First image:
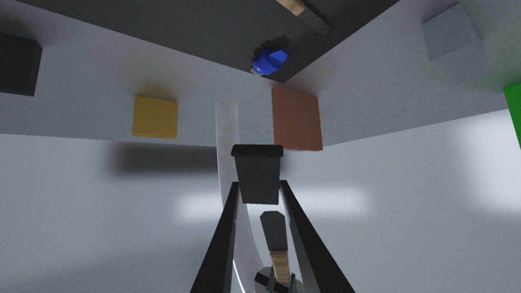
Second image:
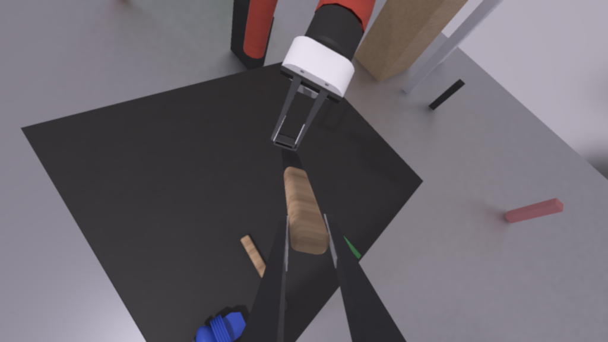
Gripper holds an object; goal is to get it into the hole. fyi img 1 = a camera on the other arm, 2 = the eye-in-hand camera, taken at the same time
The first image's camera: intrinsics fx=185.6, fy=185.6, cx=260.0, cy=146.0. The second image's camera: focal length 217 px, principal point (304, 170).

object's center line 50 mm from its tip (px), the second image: (292, 164)
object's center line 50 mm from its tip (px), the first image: (276, 239)
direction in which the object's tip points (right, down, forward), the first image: [-0.13, -0.76, -0.64]
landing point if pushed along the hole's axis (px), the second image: (289, 147)
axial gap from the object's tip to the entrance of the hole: 14.4 mm
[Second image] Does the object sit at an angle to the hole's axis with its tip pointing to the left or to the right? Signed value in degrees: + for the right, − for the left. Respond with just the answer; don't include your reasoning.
-5
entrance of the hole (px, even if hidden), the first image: (260, 200)
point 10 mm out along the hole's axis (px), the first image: (261, 208)
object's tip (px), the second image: (289, 150)
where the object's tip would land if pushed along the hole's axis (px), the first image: (271, 200)
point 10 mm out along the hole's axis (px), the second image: (283, 146)
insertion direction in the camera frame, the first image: [-0.04, -0.77, -0.64]
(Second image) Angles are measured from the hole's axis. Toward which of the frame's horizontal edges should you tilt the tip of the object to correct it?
Toward the bottom edge
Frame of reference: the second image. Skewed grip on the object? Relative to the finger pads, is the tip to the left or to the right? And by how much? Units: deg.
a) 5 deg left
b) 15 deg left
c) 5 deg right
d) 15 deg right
a
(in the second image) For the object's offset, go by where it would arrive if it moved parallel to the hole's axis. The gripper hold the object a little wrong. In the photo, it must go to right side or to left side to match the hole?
Left side
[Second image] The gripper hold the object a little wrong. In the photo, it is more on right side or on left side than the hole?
Right side
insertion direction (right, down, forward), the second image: [-0.04, -0.32, 0.95]
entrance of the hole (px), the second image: (283, 145)
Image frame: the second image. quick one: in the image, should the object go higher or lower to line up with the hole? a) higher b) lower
a
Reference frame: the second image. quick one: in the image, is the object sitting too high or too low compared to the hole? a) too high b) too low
b
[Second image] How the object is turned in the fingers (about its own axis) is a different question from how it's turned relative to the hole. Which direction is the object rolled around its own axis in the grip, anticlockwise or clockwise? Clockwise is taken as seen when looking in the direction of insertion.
clockwise
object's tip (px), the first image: (271, 211)
